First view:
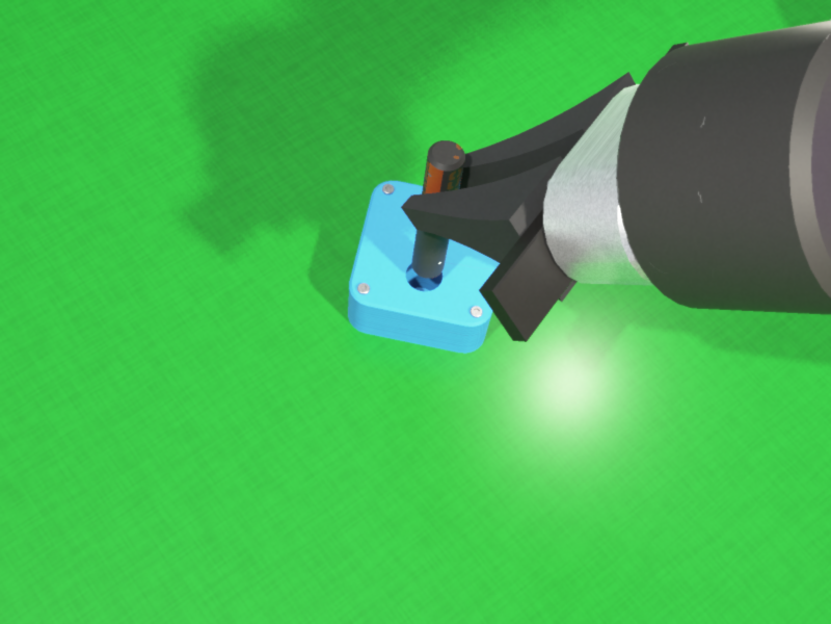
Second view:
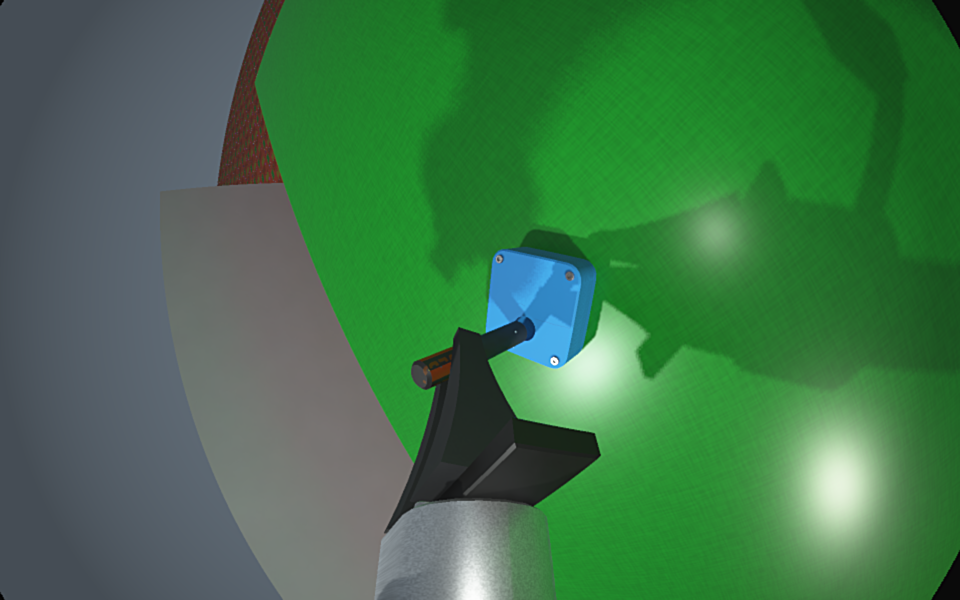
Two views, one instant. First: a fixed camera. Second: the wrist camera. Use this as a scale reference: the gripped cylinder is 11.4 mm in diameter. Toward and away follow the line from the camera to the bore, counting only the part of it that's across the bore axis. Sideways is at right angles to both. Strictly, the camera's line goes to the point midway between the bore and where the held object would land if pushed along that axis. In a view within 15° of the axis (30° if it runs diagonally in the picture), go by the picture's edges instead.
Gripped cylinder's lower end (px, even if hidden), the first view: (427, 266)
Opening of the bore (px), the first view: (424, 275)
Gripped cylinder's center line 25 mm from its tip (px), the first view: (434, 227)
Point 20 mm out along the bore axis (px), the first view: (429, 245)
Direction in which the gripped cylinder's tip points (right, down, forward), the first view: [-0.08, 0.48, 0.88]
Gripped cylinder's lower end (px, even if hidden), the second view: (518, 331)
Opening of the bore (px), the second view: (524, 328)
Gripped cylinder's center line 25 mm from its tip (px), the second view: (488, 345)
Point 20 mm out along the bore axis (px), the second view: (501, 339)
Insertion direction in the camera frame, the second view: [0.66, -0.18, 0.73]
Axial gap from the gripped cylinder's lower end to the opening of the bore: 6.2 mm
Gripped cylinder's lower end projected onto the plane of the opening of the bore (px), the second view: (525, 328)
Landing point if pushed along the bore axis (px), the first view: (426, 275)
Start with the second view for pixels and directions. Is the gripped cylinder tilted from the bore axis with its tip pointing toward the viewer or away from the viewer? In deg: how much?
0°
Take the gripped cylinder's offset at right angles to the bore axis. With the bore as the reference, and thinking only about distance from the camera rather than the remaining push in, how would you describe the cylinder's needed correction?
Further from the camera
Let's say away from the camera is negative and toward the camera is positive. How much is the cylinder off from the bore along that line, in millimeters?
+0.7 mm
